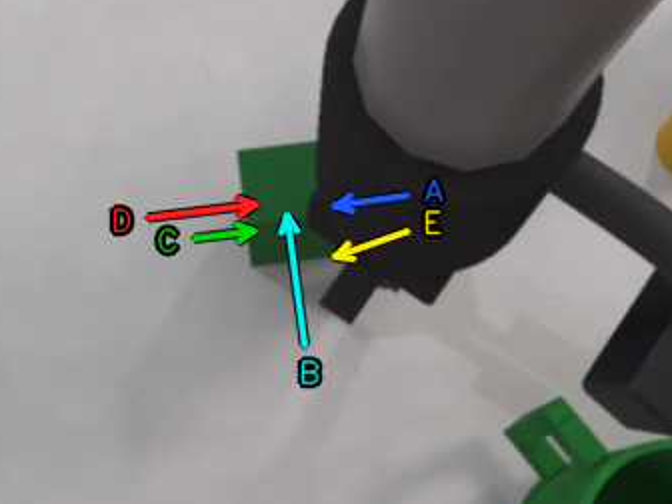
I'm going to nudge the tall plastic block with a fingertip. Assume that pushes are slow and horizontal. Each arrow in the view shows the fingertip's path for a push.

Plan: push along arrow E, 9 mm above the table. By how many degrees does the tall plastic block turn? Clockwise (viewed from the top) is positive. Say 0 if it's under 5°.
42
